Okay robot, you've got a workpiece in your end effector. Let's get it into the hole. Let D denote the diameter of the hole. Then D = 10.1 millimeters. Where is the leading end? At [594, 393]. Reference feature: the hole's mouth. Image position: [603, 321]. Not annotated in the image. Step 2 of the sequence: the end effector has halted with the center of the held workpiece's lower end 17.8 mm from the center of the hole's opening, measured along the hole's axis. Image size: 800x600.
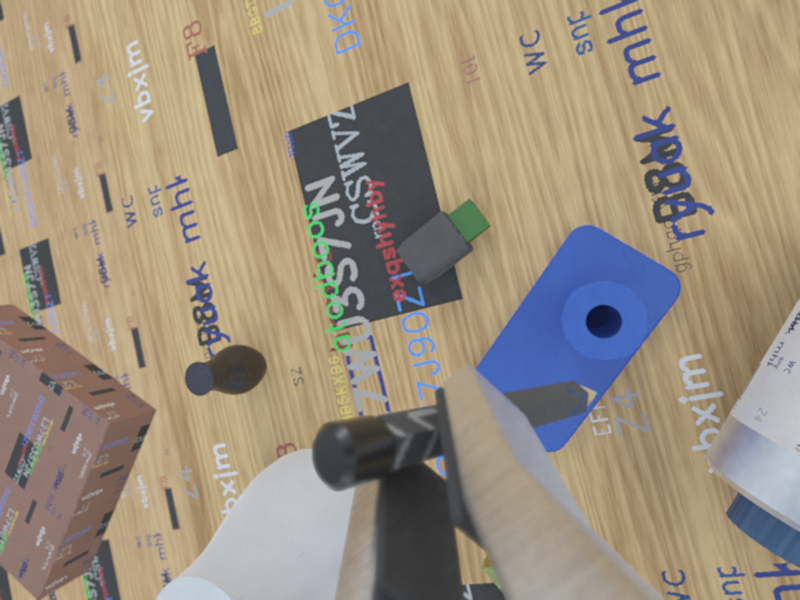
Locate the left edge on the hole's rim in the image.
[585, 321]

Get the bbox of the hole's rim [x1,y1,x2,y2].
[585, 304, 622, 338]

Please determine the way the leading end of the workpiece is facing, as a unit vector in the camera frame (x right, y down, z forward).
[0.69, 0.04, 0.73]

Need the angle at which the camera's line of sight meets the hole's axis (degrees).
5

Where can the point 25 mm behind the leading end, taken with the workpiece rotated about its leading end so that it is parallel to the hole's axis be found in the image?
[601, 416]

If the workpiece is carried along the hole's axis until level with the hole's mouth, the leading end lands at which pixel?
[590, 381]

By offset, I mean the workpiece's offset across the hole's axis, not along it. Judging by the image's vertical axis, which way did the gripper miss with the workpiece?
Down

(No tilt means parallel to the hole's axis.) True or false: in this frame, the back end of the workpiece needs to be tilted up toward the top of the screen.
False

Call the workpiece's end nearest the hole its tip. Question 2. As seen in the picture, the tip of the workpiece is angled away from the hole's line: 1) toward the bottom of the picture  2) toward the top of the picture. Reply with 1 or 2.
1

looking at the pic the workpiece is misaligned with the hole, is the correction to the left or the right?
to the right

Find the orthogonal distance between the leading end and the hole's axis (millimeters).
18
